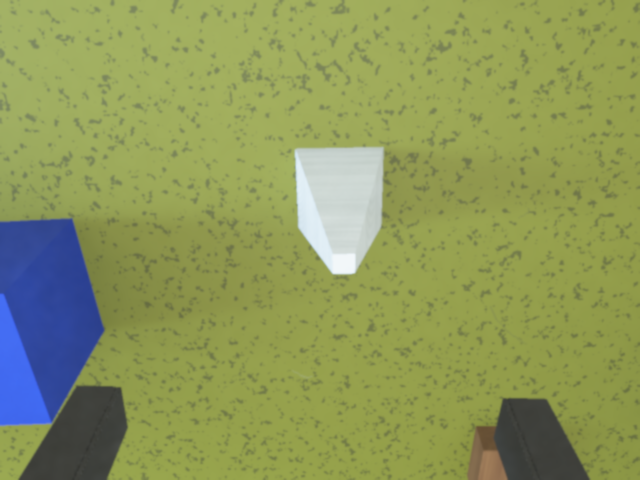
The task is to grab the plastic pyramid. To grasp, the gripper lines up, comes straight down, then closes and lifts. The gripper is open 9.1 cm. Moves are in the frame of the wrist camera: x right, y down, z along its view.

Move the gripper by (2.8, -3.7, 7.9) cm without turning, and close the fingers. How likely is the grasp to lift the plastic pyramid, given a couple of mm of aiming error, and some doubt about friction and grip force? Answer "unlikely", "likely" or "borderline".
borderline

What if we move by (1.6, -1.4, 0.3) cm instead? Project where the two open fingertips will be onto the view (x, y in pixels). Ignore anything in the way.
(193, 346) and (557, 357)

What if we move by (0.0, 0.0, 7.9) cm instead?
(195, 347) and (433, 354)

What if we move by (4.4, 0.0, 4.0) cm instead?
(307, 370) and (597, 378)

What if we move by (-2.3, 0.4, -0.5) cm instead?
(18, 432) and (405, 443)

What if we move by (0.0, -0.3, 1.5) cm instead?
(143, 380) and (480, 390)

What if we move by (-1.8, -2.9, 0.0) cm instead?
(49, 289) and (422, 300)

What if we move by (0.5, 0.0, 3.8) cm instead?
(183, 371) and (477, 380)
